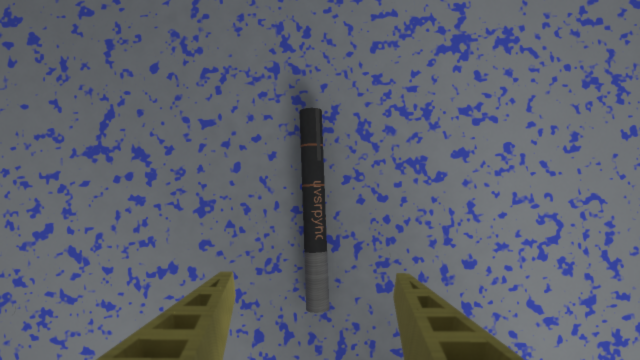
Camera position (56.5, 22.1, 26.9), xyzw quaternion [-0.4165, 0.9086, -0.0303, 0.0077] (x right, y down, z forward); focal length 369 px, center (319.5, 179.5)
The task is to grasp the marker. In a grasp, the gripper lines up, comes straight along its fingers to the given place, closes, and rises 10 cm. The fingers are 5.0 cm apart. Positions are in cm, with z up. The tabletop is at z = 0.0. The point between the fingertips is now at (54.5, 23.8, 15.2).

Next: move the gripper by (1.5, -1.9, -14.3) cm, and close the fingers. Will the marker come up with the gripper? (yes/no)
yes

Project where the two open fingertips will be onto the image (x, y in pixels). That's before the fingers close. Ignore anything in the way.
(286, 204) and (357, 205)
